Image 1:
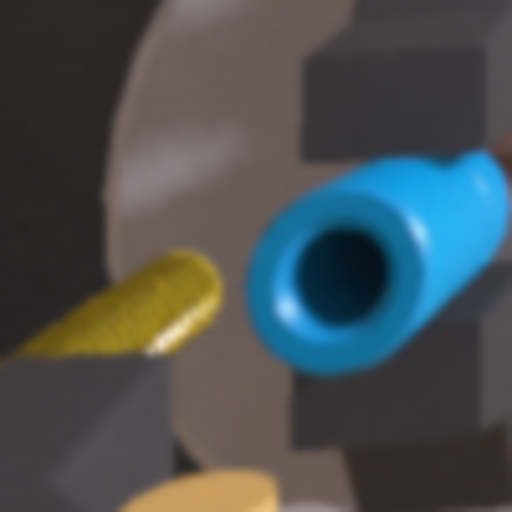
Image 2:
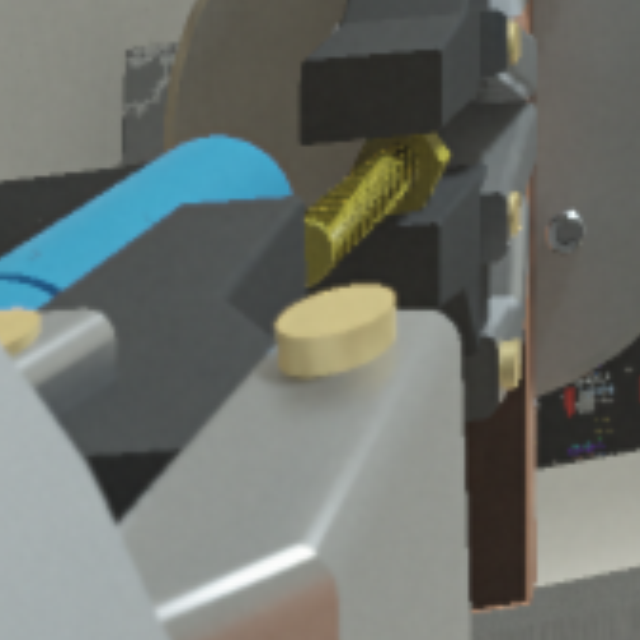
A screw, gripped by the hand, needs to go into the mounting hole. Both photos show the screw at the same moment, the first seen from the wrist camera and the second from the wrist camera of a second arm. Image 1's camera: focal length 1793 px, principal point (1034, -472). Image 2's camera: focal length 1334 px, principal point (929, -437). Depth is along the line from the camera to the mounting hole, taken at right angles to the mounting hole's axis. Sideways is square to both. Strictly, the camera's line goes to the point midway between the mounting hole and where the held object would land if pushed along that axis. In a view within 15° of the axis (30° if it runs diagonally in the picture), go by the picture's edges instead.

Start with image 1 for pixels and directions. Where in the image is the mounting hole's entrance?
(337, 279)

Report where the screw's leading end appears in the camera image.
(180, 292)

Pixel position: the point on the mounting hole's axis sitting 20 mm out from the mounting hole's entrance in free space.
(239, 346)

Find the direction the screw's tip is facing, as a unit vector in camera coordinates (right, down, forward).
[0.01, 0.08, 1.00]

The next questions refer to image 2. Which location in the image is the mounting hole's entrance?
(216, 219)

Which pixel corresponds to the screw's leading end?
(301, 254)

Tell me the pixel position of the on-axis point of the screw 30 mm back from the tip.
(395, 170)

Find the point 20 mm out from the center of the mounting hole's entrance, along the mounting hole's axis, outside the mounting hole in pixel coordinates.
(341, 122)

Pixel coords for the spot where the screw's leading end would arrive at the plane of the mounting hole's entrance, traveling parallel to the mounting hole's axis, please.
(237, 314)

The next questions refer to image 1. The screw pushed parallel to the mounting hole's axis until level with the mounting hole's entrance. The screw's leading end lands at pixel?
(231, 264)

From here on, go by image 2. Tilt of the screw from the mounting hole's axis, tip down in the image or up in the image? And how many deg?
Up, 1°

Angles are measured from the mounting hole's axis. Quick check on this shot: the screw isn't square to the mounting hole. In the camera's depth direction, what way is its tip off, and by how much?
Toward the camera, 12°

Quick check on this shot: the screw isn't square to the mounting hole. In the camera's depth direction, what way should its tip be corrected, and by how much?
Away from the camera, 12°

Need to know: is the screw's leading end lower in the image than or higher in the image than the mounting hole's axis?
Lower

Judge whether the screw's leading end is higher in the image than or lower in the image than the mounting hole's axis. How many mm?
Lower, 6.0 mm
